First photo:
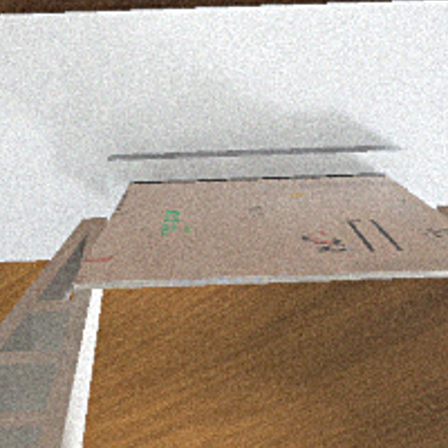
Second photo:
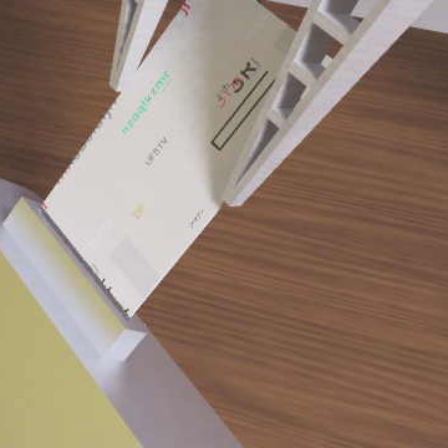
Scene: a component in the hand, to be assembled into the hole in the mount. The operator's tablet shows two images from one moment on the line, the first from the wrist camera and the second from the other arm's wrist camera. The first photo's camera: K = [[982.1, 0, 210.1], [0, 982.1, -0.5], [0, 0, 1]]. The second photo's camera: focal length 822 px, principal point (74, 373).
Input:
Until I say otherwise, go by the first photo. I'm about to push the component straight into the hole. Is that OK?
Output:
Yes. It's lined up and straight, so slide it straight in.
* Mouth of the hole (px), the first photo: (257, 180)
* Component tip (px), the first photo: (258, 181)
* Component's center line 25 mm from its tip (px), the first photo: (265, 200)
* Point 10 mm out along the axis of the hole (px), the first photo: (260, 187)
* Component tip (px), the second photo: (83, 258)
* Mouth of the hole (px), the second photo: (81, 261)
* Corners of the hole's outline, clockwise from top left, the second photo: (39, 210), (42, 211), (127, 318), (124, 318)
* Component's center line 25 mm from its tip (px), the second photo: (132, 194)
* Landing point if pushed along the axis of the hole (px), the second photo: (81, 261)
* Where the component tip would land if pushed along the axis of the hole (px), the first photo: (257, 180)
